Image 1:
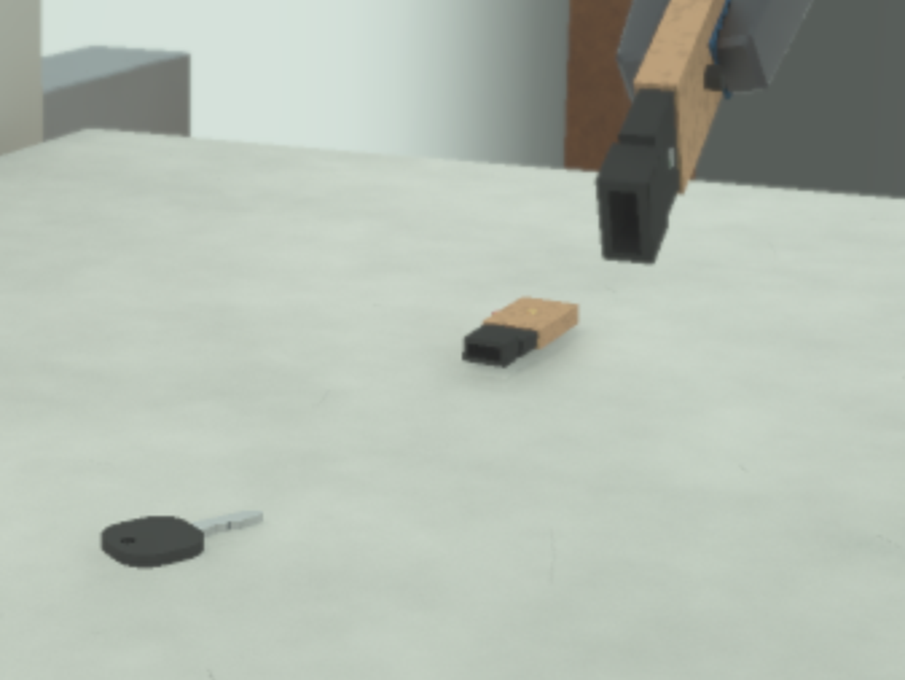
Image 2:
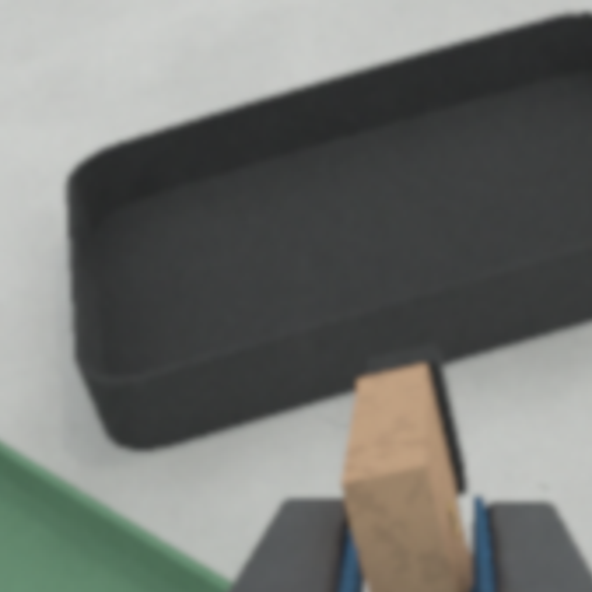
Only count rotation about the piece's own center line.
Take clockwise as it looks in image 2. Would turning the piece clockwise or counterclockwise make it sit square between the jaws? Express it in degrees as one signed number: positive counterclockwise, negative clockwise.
-14
